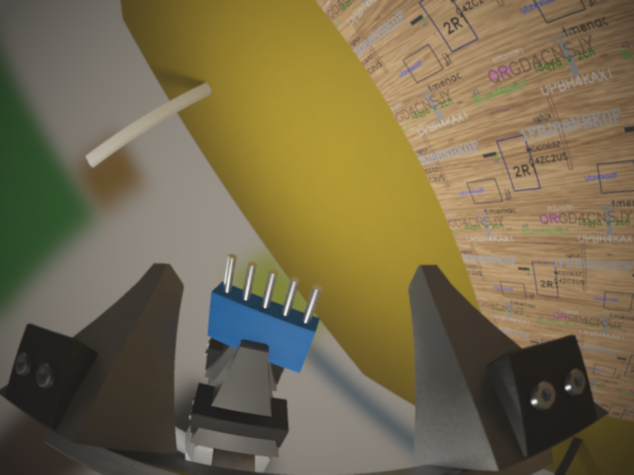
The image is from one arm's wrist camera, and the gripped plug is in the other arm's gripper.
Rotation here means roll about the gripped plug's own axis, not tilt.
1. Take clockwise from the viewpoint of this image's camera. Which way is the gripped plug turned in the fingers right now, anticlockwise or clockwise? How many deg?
17.3 degrees clockwise
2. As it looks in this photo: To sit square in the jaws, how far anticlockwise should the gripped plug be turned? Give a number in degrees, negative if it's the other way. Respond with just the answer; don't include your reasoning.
17.3
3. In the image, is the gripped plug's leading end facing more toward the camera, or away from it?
Toward
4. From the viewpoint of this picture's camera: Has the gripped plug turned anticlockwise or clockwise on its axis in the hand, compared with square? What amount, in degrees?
17.3 degrees clockwise
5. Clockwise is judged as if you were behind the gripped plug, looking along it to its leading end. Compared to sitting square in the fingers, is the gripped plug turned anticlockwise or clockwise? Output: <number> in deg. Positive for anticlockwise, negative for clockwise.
17.3
